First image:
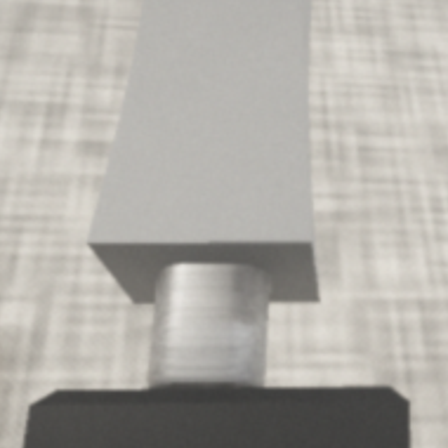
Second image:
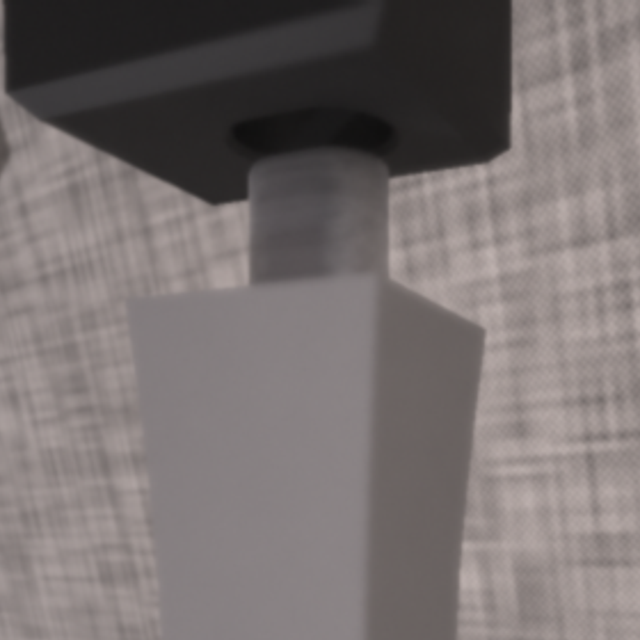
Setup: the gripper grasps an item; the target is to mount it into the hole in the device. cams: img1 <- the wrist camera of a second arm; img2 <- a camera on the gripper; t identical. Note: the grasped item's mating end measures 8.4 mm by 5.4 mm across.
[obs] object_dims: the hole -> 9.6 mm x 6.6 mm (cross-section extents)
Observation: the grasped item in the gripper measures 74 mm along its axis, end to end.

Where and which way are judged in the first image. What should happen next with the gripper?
It's lined up and straight, so slide it straight in.
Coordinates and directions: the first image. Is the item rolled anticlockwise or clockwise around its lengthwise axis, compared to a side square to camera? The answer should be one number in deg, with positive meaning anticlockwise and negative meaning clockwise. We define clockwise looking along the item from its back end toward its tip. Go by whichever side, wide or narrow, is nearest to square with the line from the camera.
-10
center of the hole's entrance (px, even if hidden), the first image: (208, 411)
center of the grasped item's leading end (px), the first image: (206, 389)
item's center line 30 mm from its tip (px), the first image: (231, 36)
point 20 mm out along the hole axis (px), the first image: (224, 153)
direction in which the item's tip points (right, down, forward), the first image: [0.00, 0.88, -0.47]
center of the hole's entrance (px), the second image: (312, 140)
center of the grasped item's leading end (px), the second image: (319, 168)
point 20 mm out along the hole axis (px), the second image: (313, 487)
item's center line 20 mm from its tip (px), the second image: (318, 513)
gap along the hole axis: 1.5 mm
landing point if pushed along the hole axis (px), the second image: (319, 141)
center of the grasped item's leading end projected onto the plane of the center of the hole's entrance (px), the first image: (204, 411)
